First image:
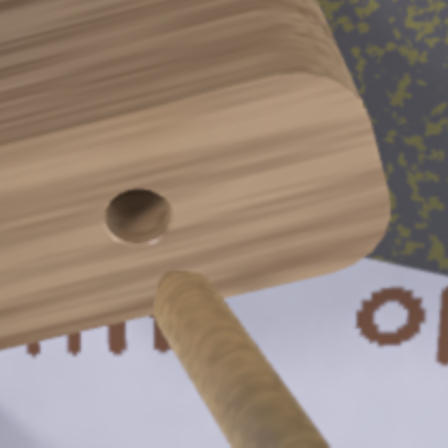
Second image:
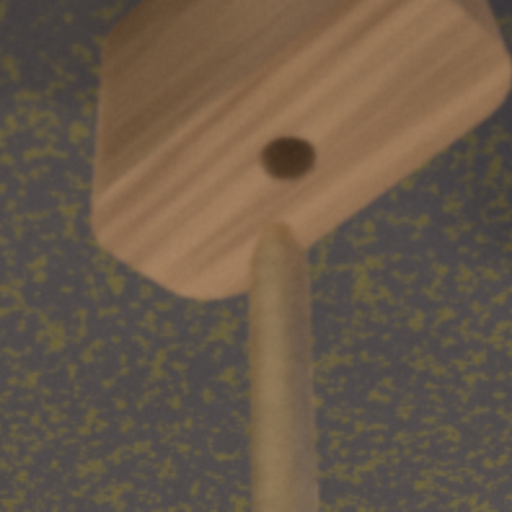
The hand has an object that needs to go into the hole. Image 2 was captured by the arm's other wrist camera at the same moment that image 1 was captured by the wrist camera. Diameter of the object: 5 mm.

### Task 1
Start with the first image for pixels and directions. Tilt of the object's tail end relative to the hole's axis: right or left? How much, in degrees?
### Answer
right, 14 degrees
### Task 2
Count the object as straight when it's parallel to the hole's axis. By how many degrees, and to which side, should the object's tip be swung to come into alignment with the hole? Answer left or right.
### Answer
14 degrees, right
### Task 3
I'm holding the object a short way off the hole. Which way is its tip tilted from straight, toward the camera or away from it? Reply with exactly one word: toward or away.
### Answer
away
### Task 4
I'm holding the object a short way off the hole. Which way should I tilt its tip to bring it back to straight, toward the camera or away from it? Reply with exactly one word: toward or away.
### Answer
toward
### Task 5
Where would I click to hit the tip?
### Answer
[172, 284]
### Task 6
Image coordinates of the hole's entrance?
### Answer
[138, 218]
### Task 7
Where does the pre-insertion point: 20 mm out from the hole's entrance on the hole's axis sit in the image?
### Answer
[169, 435]
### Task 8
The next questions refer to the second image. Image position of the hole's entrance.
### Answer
[287, 159]
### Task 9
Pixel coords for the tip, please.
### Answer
[277, 227]
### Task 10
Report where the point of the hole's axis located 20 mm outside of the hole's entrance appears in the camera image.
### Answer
[312, 345]
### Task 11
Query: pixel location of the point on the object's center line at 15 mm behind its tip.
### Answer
[282, 410]
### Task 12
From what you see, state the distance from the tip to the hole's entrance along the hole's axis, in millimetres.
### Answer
7 mm
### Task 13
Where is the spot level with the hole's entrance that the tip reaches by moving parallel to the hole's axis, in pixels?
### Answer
[270, 168]
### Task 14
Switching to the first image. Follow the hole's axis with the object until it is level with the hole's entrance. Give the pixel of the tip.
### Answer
[160, 217]
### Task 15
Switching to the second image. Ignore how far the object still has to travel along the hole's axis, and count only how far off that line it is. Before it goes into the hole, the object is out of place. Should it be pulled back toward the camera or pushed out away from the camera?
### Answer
Pulled back
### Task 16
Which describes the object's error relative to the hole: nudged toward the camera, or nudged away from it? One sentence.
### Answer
It's nudged away from the camera.
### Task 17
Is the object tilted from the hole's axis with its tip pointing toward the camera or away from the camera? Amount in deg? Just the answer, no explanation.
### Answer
toward, 19 degrees
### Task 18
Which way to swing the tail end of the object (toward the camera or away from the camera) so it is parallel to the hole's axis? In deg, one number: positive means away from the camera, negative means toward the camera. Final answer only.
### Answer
-19
